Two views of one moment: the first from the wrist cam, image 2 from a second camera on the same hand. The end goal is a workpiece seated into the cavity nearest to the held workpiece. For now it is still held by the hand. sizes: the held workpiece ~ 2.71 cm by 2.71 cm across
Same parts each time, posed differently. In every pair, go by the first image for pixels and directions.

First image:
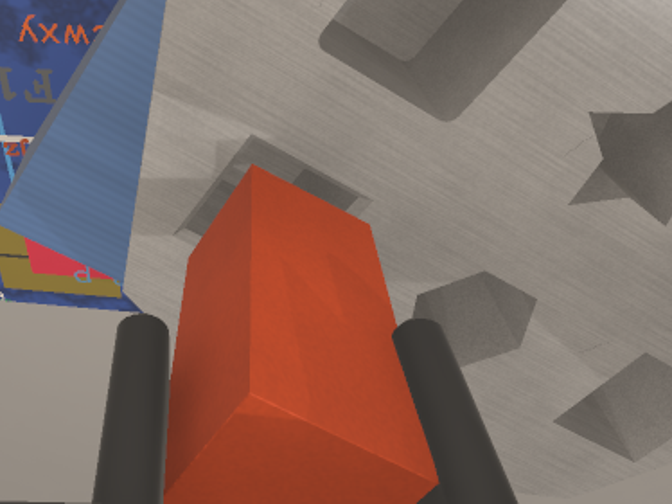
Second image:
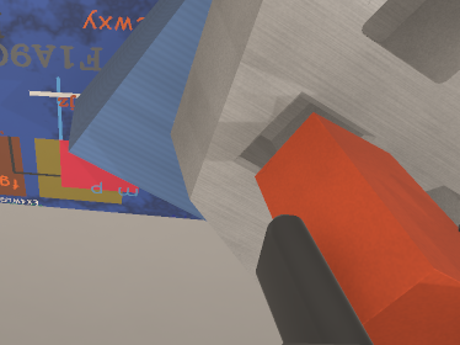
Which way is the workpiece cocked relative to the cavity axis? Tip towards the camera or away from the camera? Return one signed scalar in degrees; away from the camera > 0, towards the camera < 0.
4
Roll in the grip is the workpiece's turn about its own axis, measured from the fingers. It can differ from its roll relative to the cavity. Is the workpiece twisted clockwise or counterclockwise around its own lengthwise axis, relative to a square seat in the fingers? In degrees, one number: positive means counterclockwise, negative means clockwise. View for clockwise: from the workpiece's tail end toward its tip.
-28
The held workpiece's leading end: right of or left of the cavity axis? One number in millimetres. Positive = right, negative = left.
0.4

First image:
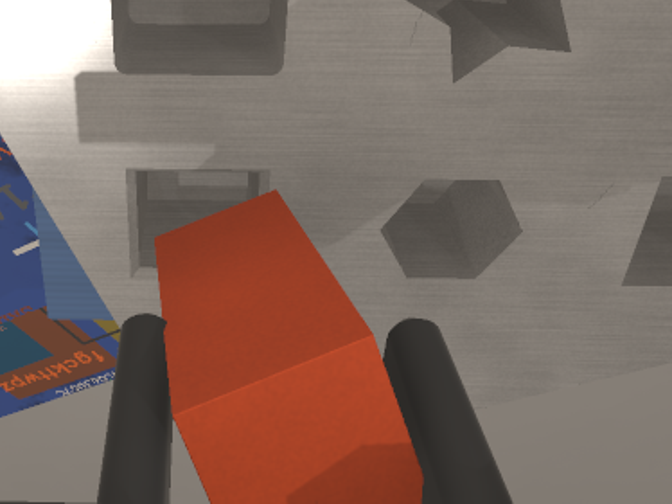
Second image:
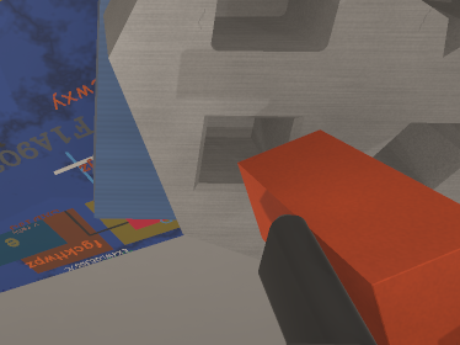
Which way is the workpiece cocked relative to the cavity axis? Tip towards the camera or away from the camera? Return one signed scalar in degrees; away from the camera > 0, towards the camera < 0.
15
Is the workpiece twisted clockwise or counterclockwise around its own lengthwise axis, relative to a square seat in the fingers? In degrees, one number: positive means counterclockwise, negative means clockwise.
21
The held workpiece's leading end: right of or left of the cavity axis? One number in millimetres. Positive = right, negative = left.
8.5
